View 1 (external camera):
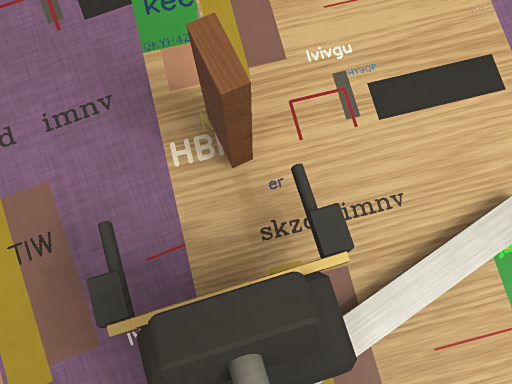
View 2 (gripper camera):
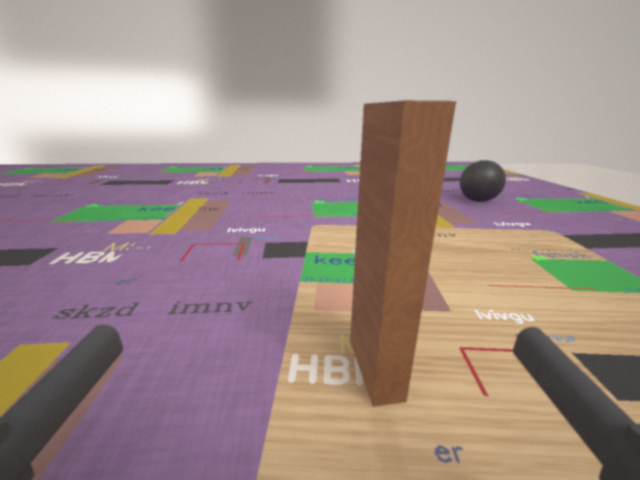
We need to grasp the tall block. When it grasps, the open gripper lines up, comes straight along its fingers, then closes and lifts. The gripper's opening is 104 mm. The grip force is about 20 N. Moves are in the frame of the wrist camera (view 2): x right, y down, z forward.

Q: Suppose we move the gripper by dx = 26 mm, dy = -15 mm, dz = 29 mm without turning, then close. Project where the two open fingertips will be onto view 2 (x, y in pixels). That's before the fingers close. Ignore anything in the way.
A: [247, 271] and [535, 273]

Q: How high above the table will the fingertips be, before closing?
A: 62 mm

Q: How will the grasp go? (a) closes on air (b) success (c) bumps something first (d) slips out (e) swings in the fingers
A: b
